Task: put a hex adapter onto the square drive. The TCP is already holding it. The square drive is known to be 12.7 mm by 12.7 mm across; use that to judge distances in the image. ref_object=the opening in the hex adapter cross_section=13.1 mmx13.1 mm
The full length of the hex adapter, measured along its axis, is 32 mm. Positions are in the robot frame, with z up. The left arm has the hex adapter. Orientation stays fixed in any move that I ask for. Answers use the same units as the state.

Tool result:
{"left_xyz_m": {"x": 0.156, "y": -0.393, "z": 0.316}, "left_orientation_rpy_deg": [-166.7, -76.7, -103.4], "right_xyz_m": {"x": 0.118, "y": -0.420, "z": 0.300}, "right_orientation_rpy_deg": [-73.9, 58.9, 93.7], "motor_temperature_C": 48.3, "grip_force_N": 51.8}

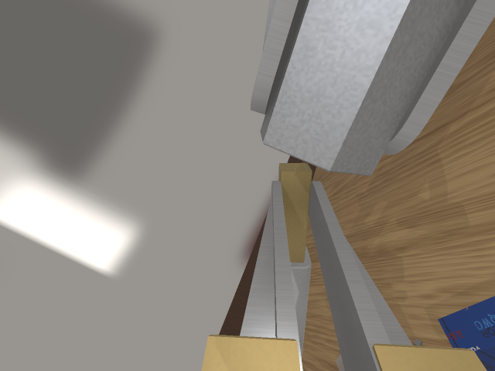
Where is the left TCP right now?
{"x": 0.156, "y": -0.393, "z": 0.316}
